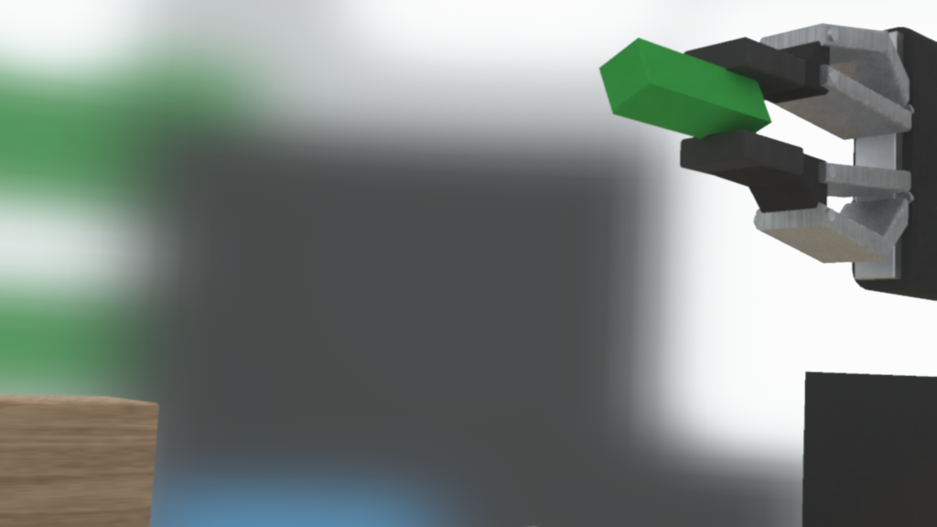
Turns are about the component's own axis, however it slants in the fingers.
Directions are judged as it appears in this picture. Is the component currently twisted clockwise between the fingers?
no
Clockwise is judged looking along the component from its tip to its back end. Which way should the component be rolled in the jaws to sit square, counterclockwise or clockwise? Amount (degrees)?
clockwise, 23 degrees
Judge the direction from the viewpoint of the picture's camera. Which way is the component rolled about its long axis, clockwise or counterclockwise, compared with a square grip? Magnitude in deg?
counterclockwise, 23 degrees
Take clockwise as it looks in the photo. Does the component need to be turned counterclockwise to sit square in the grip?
no
